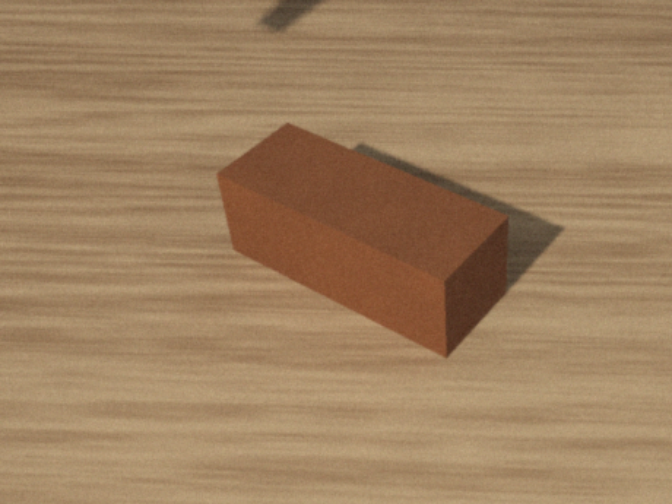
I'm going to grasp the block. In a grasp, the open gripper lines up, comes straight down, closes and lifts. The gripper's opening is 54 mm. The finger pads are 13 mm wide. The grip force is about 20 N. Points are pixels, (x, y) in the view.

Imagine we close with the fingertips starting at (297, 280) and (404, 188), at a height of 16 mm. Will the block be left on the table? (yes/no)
no
